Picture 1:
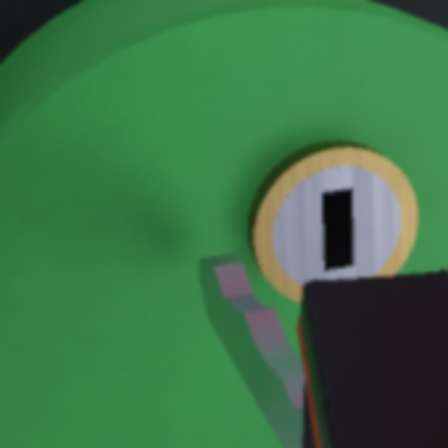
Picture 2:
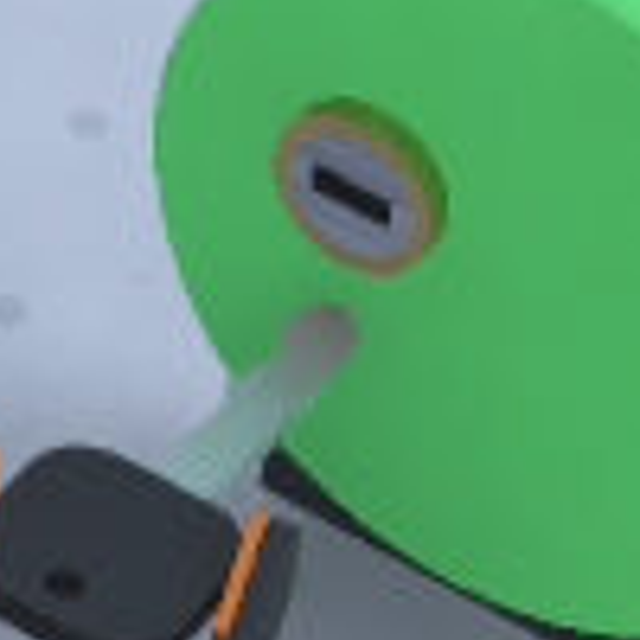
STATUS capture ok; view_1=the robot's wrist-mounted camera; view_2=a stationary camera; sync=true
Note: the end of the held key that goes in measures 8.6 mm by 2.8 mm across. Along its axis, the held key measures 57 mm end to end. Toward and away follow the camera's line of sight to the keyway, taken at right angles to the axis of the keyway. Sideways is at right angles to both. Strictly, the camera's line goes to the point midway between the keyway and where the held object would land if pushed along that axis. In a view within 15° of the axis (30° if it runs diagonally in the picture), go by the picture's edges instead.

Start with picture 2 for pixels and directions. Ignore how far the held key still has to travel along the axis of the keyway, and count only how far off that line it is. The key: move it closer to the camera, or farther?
Closer
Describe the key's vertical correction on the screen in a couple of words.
Move it up
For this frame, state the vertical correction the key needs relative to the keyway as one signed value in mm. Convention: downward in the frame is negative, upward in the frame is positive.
+7.7 mm
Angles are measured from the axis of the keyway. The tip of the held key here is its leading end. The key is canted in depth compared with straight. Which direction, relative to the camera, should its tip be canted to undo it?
Toward the camera
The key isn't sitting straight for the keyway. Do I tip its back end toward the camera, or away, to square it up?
Away
